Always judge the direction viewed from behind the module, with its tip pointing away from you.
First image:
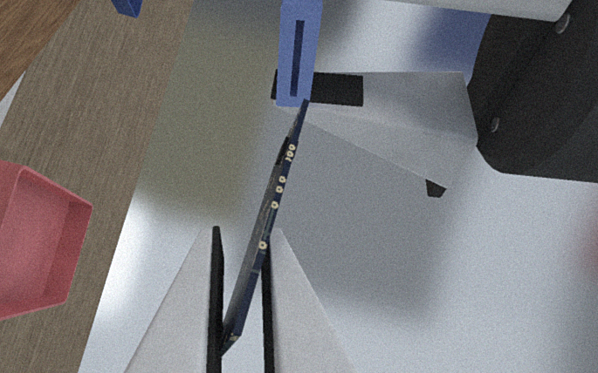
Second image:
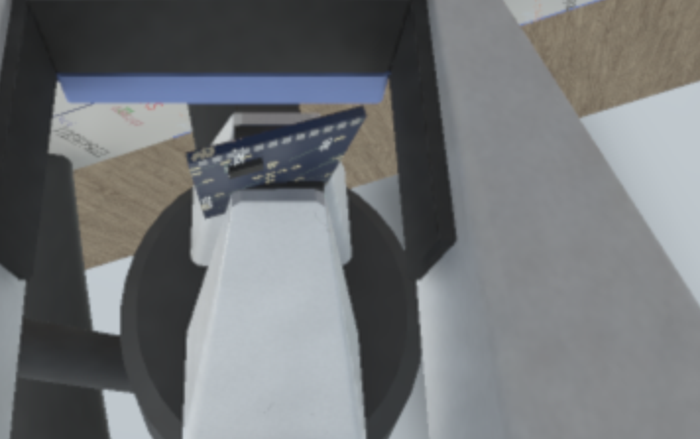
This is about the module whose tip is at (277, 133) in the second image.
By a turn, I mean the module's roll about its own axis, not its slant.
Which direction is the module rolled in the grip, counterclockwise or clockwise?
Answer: clockwise
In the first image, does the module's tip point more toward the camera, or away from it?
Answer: away
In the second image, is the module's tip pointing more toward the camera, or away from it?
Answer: toward
